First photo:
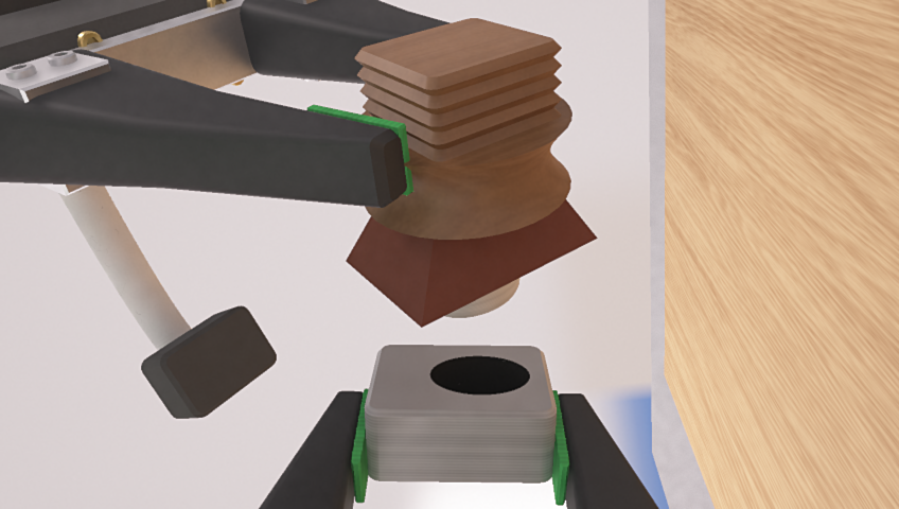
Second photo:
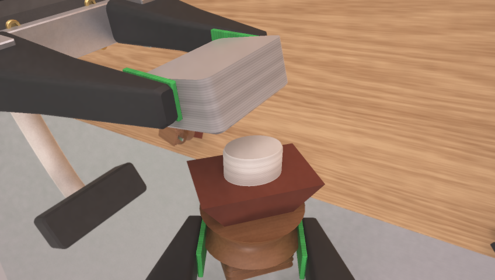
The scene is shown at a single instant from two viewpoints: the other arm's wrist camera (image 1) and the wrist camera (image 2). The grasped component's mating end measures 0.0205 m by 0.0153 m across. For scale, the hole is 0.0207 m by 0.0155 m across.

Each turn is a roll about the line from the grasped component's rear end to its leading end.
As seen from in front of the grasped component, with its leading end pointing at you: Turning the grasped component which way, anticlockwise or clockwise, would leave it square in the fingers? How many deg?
Clockwise, 19 degrees
